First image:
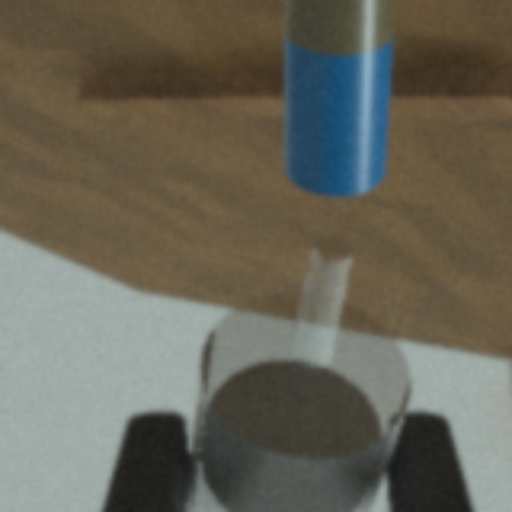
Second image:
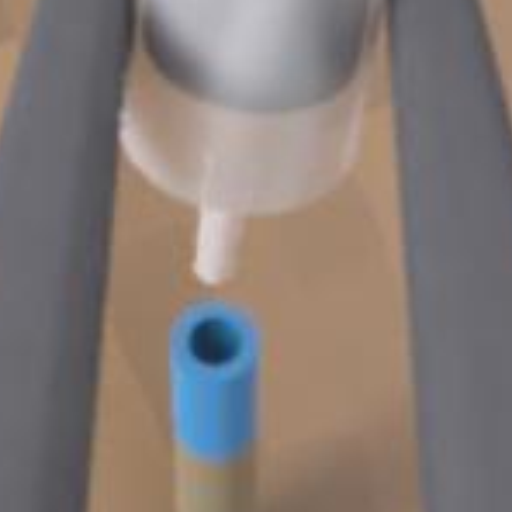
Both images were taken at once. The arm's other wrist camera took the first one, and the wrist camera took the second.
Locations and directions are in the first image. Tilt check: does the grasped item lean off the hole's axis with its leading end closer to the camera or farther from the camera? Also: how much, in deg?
Closer, 8°

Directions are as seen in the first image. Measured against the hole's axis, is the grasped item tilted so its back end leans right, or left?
Left

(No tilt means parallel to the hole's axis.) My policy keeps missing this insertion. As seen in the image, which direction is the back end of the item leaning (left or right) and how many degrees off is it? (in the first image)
Left, 8 degrees
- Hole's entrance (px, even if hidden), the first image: (335, 168)
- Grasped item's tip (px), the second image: (213, 269)
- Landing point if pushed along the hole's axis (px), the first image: (335, 161)
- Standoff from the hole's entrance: 9.1 mm
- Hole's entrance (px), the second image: (215, 341)
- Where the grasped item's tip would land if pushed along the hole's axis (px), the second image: (214, 330)
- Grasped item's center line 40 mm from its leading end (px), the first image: (279, 494)
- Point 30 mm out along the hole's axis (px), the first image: (327, 423)
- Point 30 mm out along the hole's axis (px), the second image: (212, 128)

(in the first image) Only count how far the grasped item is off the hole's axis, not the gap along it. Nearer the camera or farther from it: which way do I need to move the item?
Nearer the camera.

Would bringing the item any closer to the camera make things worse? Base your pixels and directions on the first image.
No
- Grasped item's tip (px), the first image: (333, 248)

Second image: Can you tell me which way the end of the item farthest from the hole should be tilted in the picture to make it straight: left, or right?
Left

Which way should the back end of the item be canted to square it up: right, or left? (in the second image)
It should be canted left.
